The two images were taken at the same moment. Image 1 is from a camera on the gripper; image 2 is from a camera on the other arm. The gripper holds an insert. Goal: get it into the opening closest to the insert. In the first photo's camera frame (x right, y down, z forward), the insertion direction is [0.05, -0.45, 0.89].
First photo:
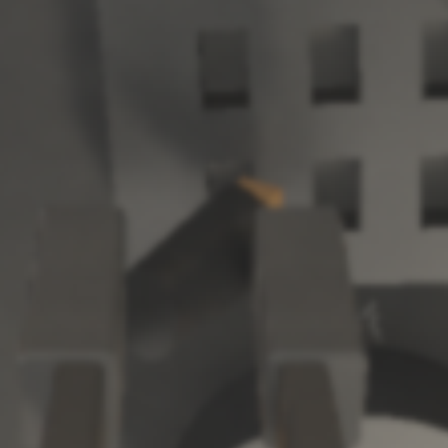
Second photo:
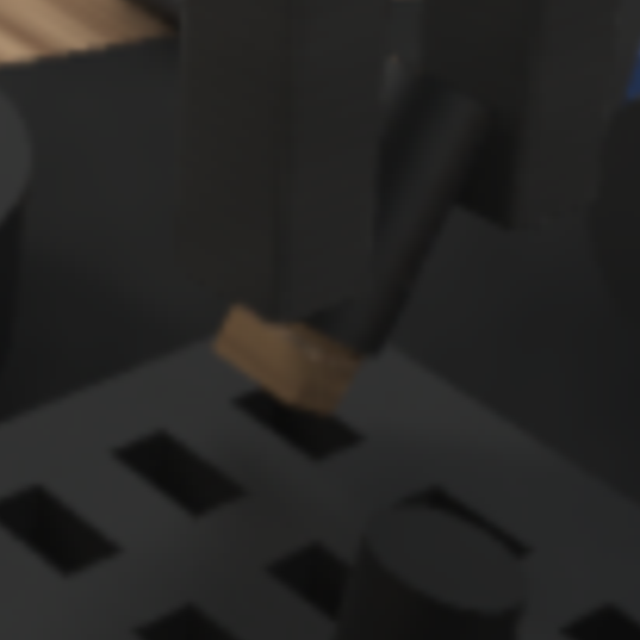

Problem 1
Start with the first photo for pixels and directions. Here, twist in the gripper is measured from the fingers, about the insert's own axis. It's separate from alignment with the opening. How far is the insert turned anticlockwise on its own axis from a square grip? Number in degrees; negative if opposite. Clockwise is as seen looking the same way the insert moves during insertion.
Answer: +1
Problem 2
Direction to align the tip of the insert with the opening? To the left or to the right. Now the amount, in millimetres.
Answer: Left, 4.2 mm
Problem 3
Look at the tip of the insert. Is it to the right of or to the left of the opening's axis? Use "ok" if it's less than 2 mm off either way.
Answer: Right
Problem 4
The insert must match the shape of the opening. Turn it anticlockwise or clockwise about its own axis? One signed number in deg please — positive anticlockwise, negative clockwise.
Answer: +4
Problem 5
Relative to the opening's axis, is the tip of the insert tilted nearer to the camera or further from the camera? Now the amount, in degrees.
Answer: Nearer, 2°
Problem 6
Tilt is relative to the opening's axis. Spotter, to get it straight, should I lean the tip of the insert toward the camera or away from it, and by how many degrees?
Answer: Away from the camera, 2°
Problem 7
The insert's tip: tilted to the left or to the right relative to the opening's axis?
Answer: Right
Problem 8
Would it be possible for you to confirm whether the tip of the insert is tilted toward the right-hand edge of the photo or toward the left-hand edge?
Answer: It is tilted toward the right-hand edge.
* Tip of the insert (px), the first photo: (264, 216)
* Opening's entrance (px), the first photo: (231, 199)
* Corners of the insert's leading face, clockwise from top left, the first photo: (246, 178), (283, 188), (281, 254), (245, 243)
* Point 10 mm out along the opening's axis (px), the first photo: (229, 234)
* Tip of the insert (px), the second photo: (271, 382)
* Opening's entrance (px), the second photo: (297, 419)
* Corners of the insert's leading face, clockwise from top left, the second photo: (214, 350), (252, 361), (328, 414), (290, 404)
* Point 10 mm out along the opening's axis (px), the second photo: (316, 318)
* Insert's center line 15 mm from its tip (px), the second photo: (361, 217)
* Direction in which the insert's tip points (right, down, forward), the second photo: [-0.43, 0.86, 0.27]
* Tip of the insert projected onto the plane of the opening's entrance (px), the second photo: (261, 435)
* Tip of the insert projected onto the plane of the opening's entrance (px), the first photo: (263, 198)
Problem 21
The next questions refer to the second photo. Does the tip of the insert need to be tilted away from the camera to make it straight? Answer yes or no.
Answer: yes
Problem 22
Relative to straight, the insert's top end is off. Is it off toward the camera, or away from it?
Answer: away
